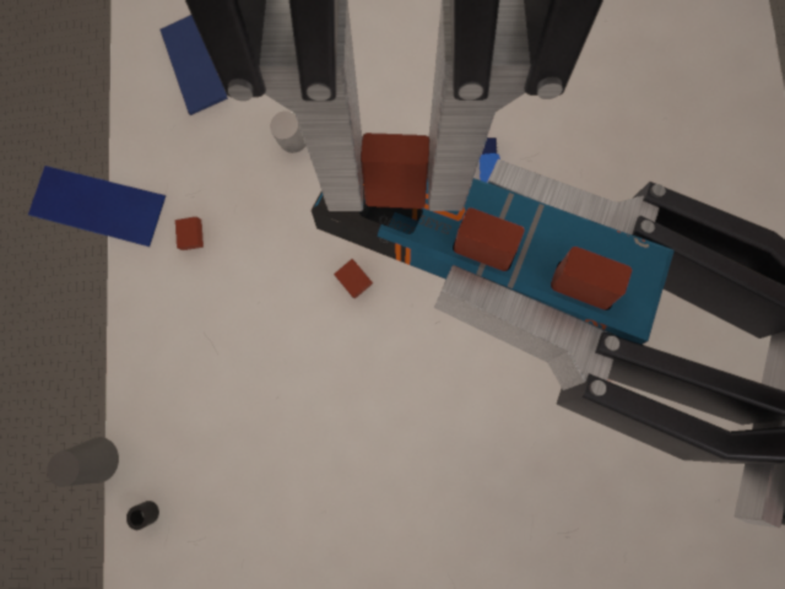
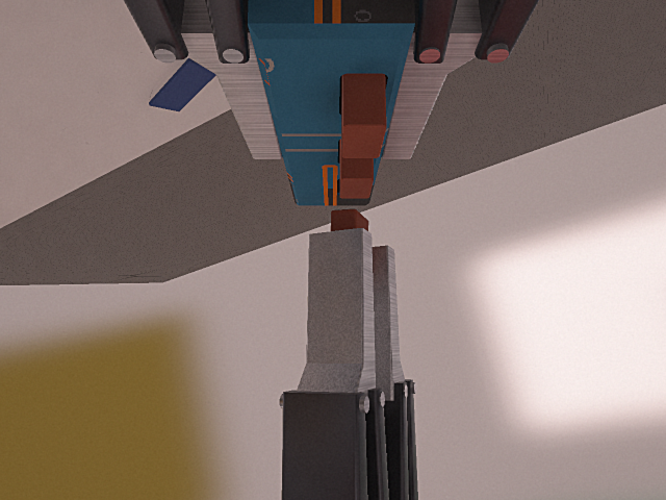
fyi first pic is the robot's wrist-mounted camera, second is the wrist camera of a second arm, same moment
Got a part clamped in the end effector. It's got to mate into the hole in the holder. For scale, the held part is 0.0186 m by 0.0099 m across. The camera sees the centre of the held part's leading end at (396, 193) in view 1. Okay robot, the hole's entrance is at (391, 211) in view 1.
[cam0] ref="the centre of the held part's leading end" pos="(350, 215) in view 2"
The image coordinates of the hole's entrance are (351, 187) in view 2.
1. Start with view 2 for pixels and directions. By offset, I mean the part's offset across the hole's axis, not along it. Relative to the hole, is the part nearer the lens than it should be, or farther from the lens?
Nearer
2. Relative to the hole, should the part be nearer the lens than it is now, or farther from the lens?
Farther
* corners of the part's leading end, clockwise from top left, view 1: (367, 179), (426, 181), (425, 209), (365, 206)
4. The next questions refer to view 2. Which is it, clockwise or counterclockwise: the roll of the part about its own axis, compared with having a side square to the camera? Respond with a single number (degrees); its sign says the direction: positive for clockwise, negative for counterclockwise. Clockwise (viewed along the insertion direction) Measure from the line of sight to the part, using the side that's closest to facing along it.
-18
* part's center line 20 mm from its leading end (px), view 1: (395, 155)
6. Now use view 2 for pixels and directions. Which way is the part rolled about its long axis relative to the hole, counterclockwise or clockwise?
counterclockwise
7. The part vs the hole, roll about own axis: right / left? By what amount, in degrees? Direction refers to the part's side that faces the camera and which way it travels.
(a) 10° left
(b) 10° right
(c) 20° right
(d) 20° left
d
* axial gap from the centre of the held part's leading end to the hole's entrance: 12 mm
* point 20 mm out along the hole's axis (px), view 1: (390, 179)
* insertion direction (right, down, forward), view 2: [0.00, -0.98, 0.21]
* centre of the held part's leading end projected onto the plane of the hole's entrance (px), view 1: (396, 212)
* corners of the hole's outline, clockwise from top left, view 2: (337, 178), (367, 178), (363, 195), (336, 195)
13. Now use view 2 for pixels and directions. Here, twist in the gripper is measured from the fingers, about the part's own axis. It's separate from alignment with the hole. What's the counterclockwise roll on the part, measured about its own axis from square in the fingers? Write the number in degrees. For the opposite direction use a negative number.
-4
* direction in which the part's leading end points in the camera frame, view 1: [0.02, 0.37, 0.93]
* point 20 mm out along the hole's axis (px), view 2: (351, 237)
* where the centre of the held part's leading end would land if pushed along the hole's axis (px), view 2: (350, 186)
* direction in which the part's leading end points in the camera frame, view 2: [0.03, -0.98, 0.19]
